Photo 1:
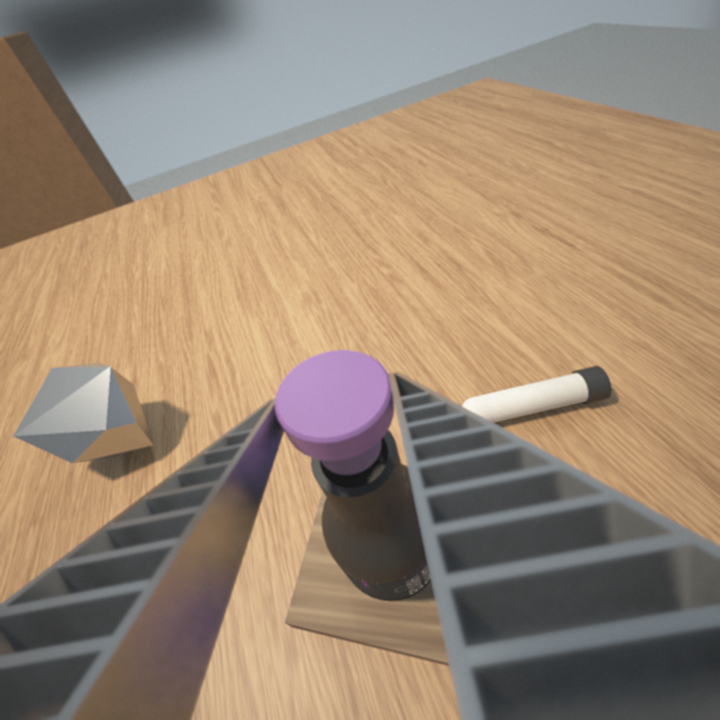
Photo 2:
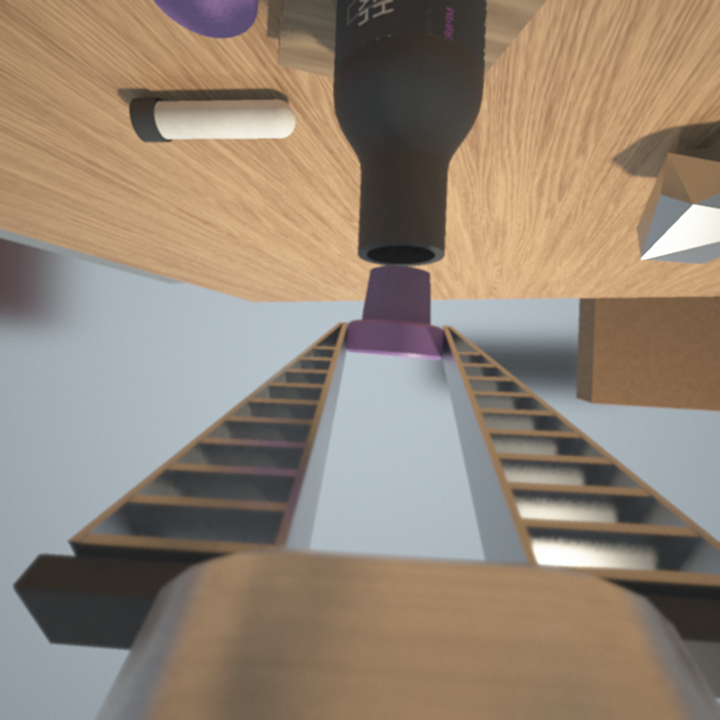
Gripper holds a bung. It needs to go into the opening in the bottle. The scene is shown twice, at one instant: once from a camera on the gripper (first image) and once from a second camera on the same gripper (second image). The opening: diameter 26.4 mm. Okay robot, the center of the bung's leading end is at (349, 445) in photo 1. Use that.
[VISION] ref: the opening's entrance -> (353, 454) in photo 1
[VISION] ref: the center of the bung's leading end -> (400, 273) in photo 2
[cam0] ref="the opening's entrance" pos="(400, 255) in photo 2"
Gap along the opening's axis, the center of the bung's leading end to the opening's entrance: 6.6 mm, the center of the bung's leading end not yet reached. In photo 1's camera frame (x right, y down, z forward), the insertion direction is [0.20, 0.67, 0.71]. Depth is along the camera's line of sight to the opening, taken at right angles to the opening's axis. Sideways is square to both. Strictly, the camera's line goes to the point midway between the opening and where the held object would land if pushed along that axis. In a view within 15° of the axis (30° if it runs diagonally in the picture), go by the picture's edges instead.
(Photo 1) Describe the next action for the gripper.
Swing the bung's back end 3 deg left, pivoting on its leading end. Then push it straight in.
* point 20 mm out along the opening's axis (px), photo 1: (341, 425)
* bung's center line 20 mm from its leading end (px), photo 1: (339, 412)
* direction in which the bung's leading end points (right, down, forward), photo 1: [0.15, 0.69, 0.70]
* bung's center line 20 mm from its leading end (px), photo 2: (395, 325)
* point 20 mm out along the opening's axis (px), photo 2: (398, 307)
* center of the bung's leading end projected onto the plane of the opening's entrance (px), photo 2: (400, 255)
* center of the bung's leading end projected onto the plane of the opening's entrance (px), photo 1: (353, 454)

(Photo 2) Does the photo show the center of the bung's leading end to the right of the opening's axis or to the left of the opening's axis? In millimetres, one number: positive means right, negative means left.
0
